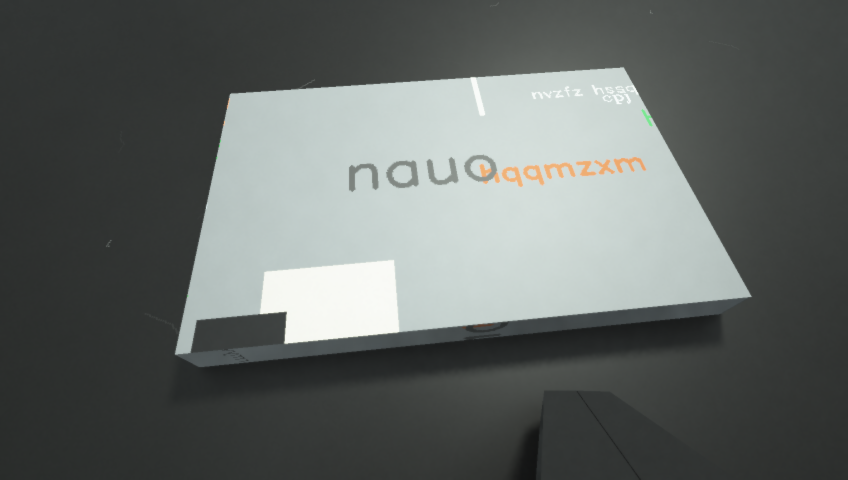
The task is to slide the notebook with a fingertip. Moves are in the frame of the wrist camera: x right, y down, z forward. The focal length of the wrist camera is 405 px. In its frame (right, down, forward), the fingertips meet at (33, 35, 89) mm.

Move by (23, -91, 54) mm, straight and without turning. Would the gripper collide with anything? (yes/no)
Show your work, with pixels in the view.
Path of the gripper's tip: (572, 402) to (582, 83)
Height above the table: 5 mm to 5 mm
After 16 mm, a finger hits the notebook at (558, 320).
Answer: yes

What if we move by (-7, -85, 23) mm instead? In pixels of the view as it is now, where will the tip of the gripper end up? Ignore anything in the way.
(517, 61)
